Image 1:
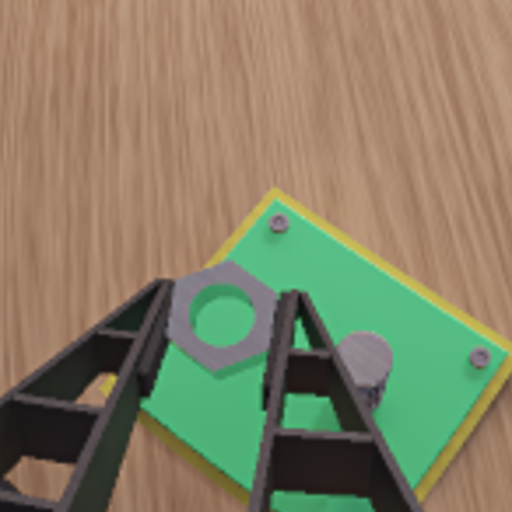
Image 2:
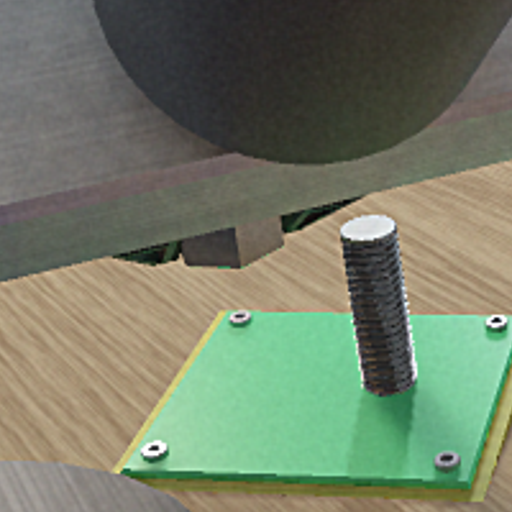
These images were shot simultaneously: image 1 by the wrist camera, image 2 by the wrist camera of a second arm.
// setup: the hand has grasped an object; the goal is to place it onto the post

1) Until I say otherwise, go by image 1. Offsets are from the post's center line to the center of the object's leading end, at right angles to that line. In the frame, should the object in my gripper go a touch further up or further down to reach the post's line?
down
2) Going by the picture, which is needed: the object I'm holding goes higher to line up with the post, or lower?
lower
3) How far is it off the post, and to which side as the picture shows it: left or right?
26.7 mm to the left
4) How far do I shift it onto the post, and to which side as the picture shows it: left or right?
26.7 mm to the right
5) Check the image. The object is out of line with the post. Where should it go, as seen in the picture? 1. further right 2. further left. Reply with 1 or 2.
1
